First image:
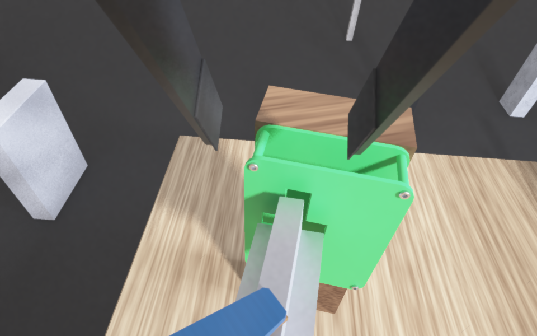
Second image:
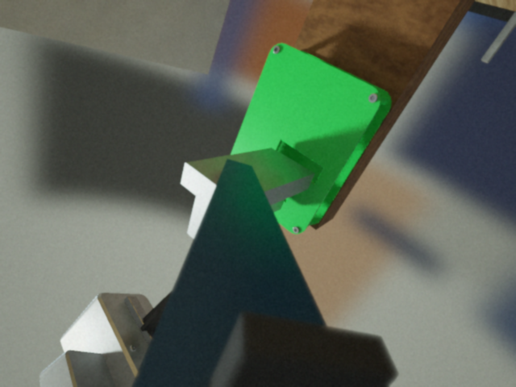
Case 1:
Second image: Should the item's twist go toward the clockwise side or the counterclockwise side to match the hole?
clockwise
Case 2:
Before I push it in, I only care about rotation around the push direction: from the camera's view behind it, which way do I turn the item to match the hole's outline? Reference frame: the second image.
Clockwise
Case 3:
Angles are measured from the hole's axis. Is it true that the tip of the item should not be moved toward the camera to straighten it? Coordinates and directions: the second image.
Yes
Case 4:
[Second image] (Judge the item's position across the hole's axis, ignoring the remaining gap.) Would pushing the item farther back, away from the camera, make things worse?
Yes
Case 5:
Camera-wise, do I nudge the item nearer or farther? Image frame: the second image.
nearer
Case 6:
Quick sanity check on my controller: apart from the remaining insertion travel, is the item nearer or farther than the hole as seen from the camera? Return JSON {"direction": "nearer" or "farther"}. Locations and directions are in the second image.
{"direction": "farther"}
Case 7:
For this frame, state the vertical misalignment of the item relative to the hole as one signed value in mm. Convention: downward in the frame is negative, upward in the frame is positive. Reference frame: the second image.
-3.6 mm
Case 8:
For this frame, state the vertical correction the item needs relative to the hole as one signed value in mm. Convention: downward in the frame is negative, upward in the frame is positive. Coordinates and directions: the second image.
+3.6 mm
